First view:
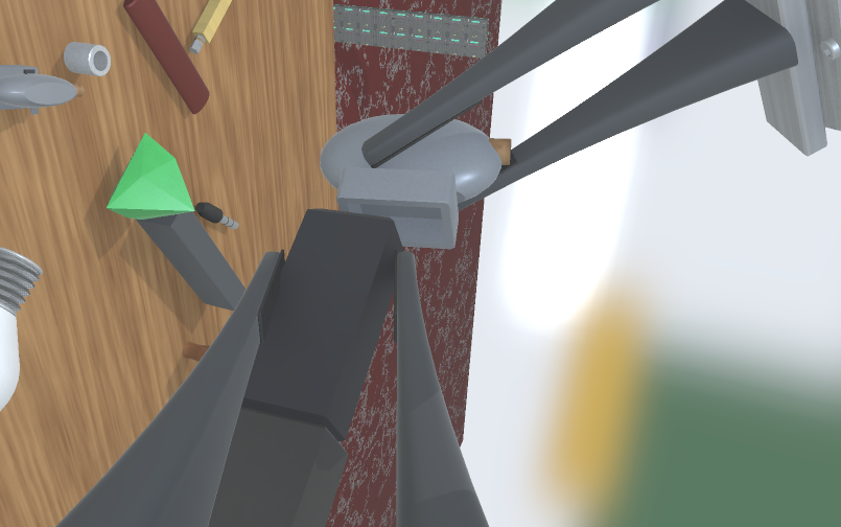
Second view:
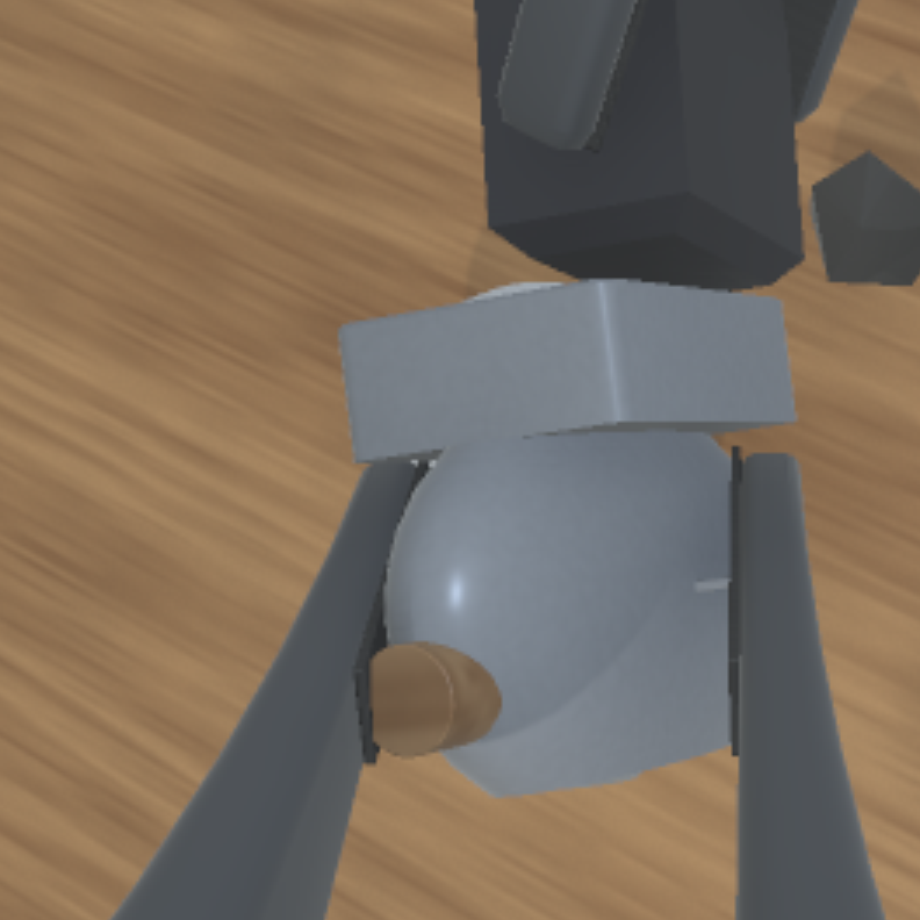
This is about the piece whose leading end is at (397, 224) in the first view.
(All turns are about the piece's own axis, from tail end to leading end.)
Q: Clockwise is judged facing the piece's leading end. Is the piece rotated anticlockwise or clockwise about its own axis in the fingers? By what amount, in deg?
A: Clockwise, 24.3 degrees
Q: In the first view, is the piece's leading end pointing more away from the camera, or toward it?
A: Toward
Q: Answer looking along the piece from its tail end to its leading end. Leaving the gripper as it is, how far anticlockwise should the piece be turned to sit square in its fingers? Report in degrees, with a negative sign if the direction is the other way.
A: -24.3
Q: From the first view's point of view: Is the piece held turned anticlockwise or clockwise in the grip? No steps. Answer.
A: Clockwise
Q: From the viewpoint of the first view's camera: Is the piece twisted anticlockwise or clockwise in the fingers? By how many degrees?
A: Clockwise, 24.3 degrees
